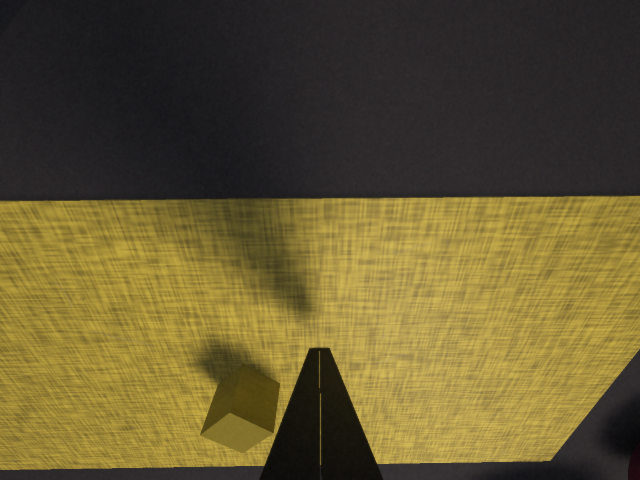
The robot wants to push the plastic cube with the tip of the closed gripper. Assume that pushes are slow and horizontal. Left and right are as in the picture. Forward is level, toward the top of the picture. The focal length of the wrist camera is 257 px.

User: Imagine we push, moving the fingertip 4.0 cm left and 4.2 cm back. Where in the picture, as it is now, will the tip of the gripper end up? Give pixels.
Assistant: (248, 407)

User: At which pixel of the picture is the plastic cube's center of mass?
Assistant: (243, 407)

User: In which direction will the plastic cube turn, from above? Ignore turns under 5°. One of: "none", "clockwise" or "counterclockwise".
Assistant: none

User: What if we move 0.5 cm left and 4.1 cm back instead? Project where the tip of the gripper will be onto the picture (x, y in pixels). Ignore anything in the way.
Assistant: (311, 405)

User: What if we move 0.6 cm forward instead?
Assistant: (319, 345)
